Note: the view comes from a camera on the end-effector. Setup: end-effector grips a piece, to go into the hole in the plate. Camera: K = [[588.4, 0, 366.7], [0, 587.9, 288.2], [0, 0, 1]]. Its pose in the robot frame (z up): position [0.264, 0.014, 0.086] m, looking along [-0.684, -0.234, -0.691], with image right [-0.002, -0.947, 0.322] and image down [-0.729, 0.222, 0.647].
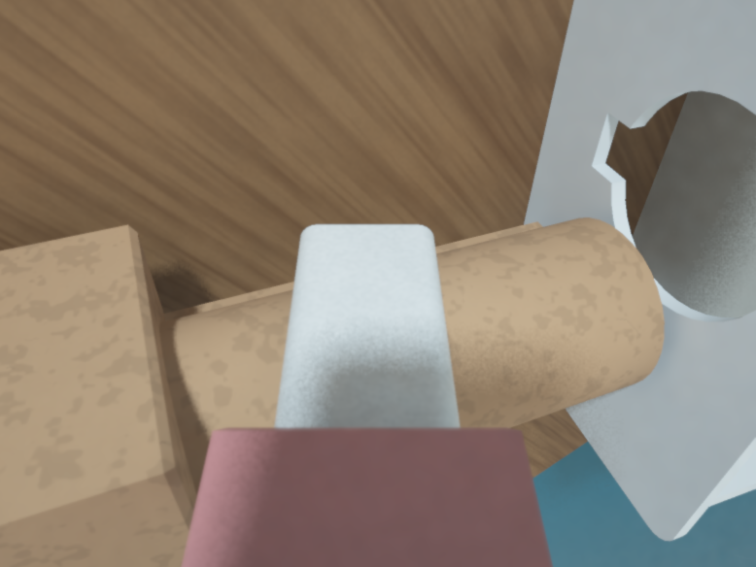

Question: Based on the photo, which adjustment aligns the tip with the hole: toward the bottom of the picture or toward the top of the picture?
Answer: up

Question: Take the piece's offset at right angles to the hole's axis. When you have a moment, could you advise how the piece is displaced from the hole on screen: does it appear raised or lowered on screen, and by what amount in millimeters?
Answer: Lowered, 10 mm

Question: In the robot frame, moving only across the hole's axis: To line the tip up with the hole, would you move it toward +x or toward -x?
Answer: +x

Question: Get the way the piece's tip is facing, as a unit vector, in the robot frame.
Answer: [-0.01, -1.00, -0.04]

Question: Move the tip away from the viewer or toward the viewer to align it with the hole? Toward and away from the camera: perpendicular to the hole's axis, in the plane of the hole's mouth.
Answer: toward

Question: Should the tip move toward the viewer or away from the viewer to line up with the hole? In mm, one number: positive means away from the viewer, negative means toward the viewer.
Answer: -23

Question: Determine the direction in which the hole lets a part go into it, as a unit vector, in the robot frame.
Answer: [0.00, -1.00, 0.00]

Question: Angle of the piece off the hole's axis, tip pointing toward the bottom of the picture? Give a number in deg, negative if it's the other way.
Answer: -1

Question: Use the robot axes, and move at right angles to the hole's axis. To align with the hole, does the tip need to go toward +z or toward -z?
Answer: +z

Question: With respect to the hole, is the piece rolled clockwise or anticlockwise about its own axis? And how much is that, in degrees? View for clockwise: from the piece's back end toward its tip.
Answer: 1° anticlockwise

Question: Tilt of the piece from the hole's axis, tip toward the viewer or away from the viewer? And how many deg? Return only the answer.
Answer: 2° away

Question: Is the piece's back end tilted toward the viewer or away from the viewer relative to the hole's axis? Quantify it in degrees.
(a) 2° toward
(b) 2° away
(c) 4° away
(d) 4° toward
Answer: a

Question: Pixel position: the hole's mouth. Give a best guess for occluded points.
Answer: [688, 210]

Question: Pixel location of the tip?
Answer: [597, 302]

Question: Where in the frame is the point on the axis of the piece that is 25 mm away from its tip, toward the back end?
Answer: [472, 339]

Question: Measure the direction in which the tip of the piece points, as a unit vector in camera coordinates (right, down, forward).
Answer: [0.93, -0.24, 0.27]

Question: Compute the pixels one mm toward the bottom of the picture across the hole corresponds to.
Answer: 7.1

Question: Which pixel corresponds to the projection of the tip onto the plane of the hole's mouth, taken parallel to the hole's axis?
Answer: [608, 298]

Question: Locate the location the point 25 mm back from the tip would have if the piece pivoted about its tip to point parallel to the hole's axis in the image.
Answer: [469, 335]
